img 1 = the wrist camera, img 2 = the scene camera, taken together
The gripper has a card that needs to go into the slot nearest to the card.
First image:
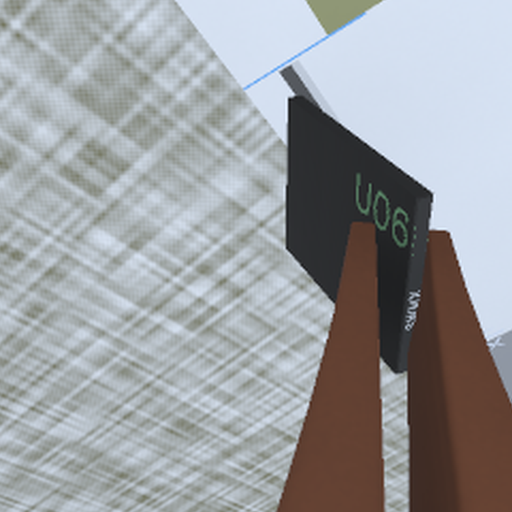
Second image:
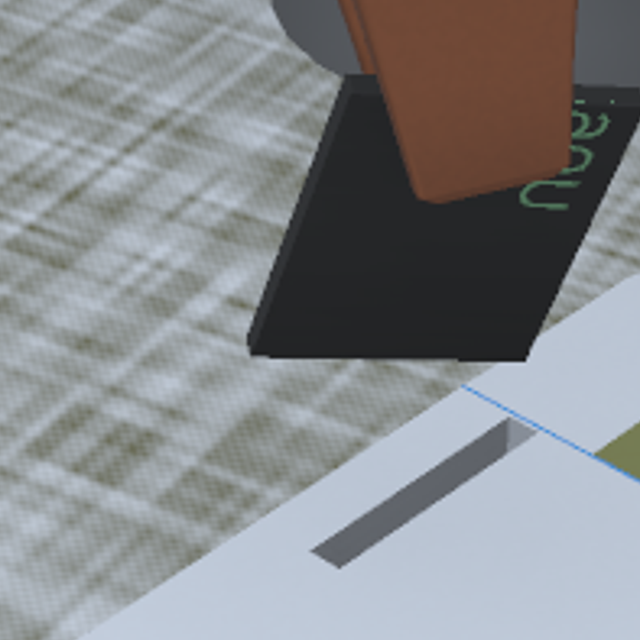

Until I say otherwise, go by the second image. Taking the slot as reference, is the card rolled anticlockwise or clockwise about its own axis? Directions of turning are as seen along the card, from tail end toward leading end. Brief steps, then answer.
Across its leading end, its midline runs from [247, 349] to [521, 354]
Matched to the slot, that would run from [287, 415] to [480, 290]
So it's rolled about 35° clockwise
Final answer: clockwise
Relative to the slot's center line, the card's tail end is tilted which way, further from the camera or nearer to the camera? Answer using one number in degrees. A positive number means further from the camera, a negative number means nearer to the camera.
-13
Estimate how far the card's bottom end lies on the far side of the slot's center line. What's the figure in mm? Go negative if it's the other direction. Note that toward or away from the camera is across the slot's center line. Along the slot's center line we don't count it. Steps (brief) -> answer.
The second image: leading end at [386, 351], slot at [427, 490]
The first image: leading end at [292, 175], slot at [330, 125]
Let g be the gap along the axis, d the offset away from the second image's camera, and s the offset to the right in the second image
s ≈ -3.8 mm
In the second image it looks 11.4 mm out along the axis: 0.79 g + 0.62 d + 0.01 s = 11.4
In the first image it looks 4.8 mm out along the axis: 0.57 g - 0.49 d - 0.66 s = 4.8
Solving: g = 9.5 mm, d = 6.4 mm
Final answer: 6.4
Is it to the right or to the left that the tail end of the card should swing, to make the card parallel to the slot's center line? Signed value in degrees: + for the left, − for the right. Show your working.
Leading end at [386, 351]
10 mm back along its center line: [419, 274]
If it were straight, that would be at [390, 252]
The difference has a component of 30.4 px to the right
At about 12.39 px/mm, that's 30.4 / 12.39 = 2.5 mm
Its tail end leans asin(2.5 / 10) = 14° that way, so its leading end points to the left
Final answer: 14
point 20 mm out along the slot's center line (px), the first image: [357, 207]
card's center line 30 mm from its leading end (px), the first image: [404, 282]
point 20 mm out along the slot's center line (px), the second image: [435, 293]
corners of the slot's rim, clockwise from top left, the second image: [309, 551], [509, 416], [538, 432], [339, 569]
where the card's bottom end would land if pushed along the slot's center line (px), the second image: [383, 442]
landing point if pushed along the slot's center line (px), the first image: [283, 138]
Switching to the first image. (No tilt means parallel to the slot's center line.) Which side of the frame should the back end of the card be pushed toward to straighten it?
Left
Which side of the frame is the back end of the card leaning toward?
Right
